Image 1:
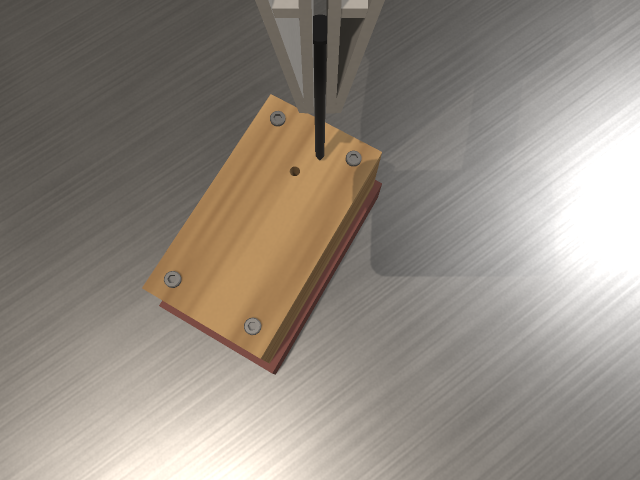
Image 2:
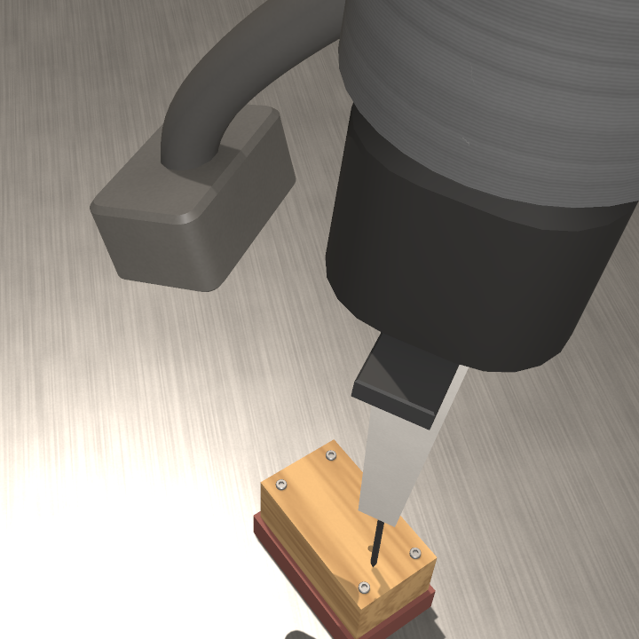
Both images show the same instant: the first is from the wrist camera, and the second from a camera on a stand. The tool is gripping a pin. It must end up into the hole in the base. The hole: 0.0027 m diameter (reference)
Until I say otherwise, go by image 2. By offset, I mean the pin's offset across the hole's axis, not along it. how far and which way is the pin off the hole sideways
2 mm right
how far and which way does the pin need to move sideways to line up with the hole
2 mm left
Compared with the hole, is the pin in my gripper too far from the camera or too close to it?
It's too close to the camera.
